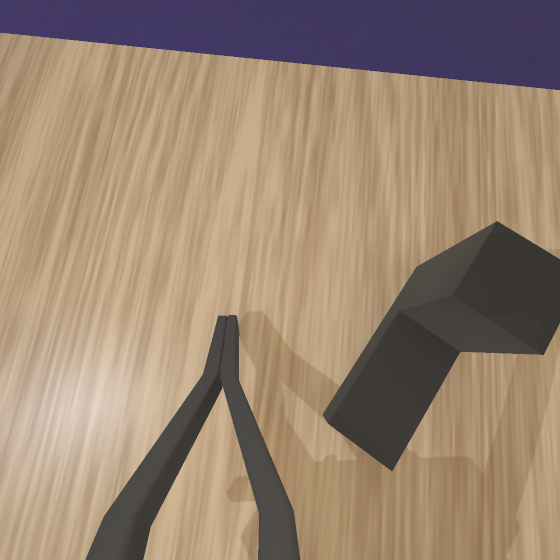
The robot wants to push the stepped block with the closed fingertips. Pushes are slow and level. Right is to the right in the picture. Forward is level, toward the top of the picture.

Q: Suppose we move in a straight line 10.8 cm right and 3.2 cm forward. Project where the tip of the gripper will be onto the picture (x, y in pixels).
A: [462, 255]

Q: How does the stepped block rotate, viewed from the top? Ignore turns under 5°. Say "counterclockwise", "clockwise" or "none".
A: clockwise
